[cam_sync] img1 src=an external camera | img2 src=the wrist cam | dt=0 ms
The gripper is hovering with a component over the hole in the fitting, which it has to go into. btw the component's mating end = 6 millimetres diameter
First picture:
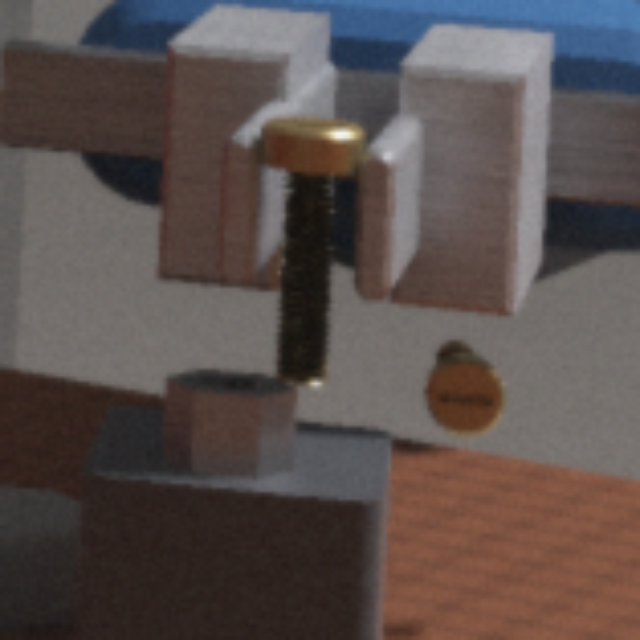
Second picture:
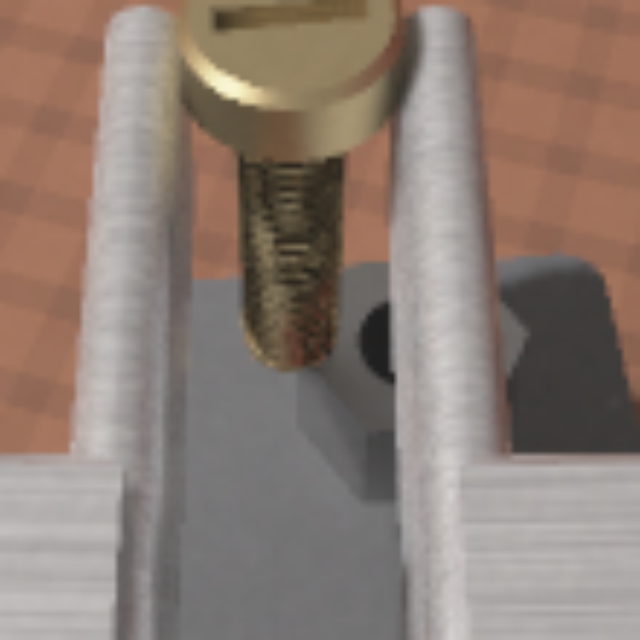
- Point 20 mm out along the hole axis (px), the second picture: [434, 134]
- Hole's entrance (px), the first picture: [231, 382]
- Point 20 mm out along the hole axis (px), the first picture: [239, 202]
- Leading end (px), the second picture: [290, 333]
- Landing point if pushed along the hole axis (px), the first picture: [300, 390]
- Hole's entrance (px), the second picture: [414, 341]
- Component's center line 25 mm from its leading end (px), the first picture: [311, 153]
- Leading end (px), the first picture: [300, 380]
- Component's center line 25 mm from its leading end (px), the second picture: [290, 58]
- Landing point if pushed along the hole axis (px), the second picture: [290, 343]
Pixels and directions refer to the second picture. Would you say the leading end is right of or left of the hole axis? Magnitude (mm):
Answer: Left, 7.6 mm
